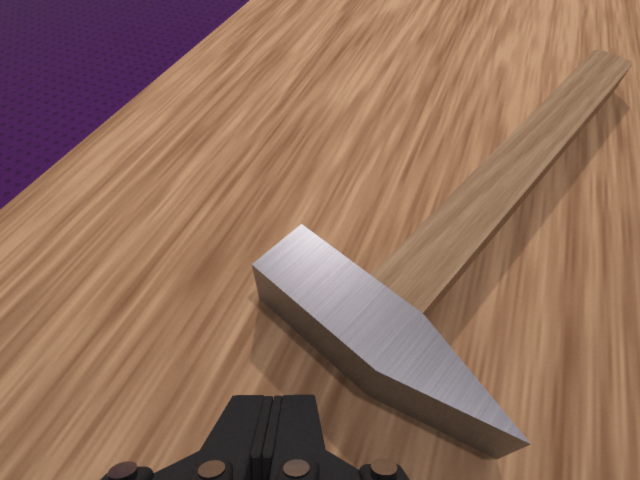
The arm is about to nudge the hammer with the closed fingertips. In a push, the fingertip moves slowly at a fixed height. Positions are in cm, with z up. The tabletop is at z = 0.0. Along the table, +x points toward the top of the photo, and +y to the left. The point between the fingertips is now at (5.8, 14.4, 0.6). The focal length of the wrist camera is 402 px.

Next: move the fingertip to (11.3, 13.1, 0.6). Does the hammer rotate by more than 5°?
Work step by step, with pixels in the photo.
The push goes from (273, 420) to (325, 248).
In the photo, it goes mostly up.
The center of mass is at (387, 296). Projected to the push's height, it's at (385, 302).
The push's line passes left of the center of mass.
Pushing up, left of the center of mass, turns it clockwise.
Answer: Yes.

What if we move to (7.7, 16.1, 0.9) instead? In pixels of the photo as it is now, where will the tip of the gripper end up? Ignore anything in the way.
(216, 344)

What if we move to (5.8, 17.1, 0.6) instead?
(166, 420)
